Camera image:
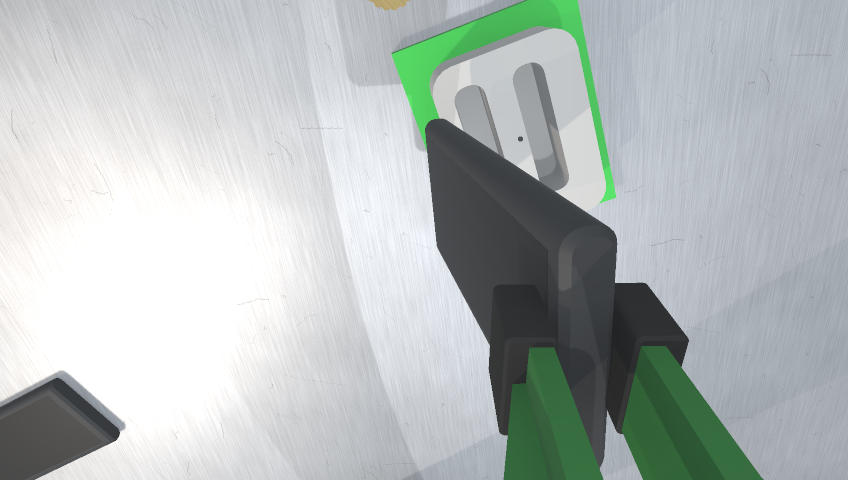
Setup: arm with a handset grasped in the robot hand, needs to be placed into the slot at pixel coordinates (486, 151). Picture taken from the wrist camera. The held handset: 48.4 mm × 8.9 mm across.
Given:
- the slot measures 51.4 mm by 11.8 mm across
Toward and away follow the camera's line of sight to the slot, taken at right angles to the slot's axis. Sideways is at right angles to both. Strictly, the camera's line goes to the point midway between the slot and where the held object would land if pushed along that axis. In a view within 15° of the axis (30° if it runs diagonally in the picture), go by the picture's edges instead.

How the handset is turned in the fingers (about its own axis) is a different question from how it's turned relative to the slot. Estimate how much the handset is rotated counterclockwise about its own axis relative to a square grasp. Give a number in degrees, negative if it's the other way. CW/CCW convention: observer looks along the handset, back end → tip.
+5

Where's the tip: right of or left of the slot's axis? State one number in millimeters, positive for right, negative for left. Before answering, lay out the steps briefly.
Tip at (442, 188), slot at (486, 151)
Gap along the axis ≈ 22.6 mm
Pushed straight in, it lands at (438, 168)
Its miss has a component of 51.3 px left
Scale that way ≈ 2.59 px/mm
Offset = 51.3 / 2.59 = 19.8 mm
=> -19.8

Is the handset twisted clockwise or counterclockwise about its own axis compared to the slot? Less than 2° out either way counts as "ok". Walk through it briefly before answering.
Across its tip, its midline runs from (434, 189) to (451, 186)
Matched to the slot, that would run from (434, 191) to (450, 184)
So it's rolled about 14° clockwise
=> Clockwise

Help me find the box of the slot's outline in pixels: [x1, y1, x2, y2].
[450, 80, 518, 213]

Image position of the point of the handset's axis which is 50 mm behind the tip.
(485, 242)

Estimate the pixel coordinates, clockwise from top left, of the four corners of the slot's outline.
(450, 92), (481, 80), (518, 203), (490, 213)

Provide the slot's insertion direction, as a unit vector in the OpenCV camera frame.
[-0.05, -0.43, 0.90]

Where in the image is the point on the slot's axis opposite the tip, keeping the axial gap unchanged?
(496, 168)
